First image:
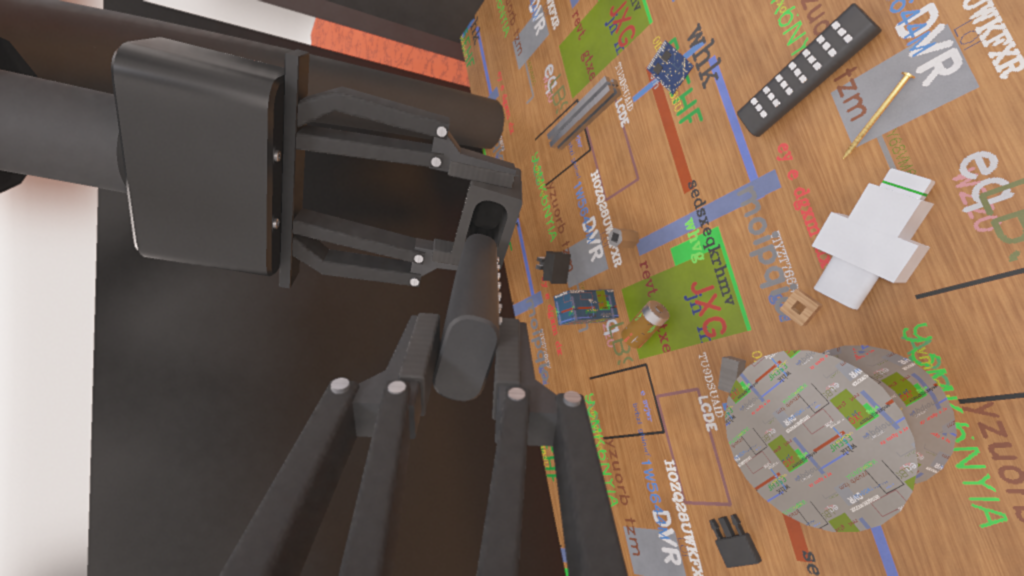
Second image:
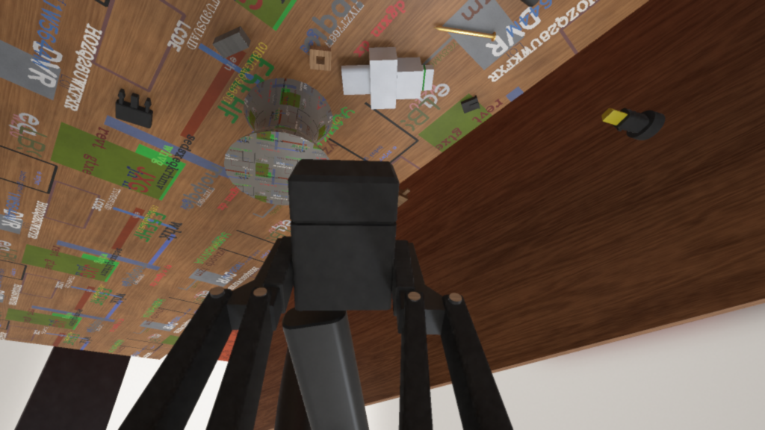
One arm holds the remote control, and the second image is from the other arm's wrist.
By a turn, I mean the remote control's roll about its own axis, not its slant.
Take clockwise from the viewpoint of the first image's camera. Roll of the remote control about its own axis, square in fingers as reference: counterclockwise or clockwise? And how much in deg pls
14° clockwise

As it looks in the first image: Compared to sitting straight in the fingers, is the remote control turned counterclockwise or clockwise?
Clockwise

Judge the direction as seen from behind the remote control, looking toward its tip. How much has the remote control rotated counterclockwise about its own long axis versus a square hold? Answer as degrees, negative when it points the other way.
-14
